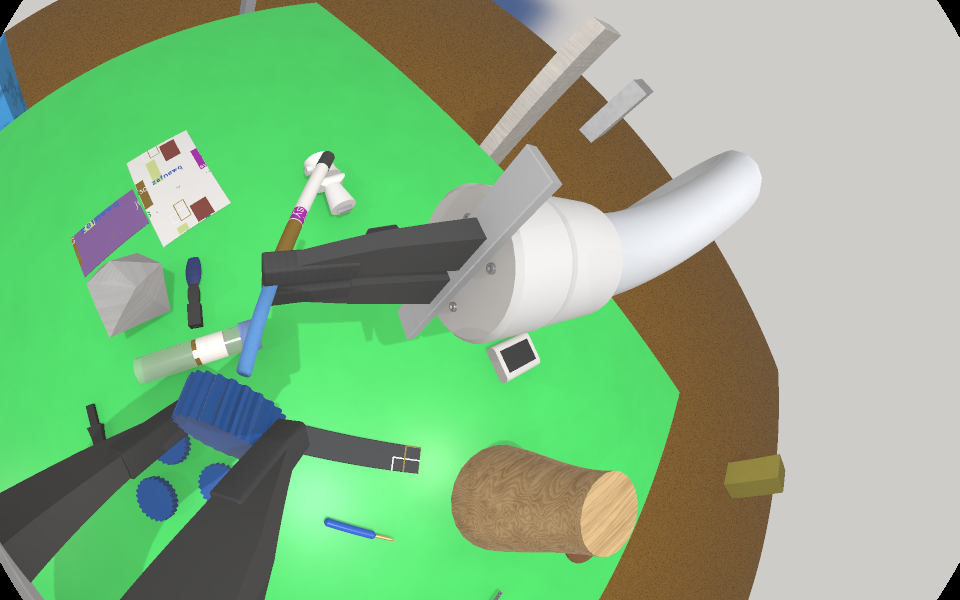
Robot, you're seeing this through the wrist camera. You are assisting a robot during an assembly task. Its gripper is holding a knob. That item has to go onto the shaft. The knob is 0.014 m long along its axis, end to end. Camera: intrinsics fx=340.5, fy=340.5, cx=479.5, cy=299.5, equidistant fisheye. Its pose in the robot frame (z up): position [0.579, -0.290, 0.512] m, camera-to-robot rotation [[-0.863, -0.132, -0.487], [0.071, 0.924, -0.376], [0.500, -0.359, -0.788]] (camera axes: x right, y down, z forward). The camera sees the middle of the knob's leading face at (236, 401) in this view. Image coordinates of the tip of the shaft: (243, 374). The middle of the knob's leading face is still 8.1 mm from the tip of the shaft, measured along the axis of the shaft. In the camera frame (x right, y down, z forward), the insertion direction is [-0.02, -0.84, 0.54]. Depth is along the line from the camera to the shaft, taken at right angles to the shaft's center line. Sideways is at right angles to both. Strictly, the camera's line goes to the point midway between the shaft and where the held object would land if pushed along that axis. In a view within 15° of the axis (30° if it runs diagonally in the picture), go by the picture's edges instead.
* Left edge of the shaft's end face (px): (237, 372)
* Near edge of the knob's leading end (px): (241, 384)
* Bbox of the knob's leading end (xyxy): [192, 372, 282, 424]
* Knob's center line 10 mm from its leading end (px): (226, 430)
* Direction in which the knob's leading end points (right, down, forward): [-0.01, -0.72, 0.69]
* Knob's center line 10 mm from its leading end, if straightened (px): (230, 432)
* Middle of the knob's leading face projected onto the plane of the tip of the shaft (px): (242, 377)
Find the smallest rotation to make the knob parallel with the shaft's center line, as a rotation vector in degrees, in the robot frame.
[-9, 1, 6]
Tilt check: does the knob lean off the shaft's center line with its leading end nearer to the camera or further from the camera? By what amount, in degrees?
8° further
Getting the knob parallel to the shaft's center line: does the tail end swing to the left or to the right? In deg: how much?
7° right
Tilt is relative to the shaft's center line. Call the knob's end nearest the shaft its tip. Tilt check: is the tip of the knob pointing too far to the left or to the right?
right
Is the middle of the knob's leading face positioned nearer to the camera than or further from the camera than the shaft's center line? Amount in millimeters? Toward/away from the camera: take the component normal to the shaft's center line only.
3.6 mm further
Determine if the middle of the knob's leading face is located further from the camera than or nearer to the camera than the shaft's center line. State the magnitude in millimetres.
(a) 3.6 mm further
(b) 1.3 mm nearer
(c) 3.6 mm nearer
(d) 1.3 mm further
a
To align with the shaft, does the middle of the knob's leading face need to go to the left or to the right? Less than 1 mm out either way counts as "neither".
neither
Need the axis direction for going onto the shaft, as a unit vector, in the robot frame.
[-0.14, -0.98, -0.14]
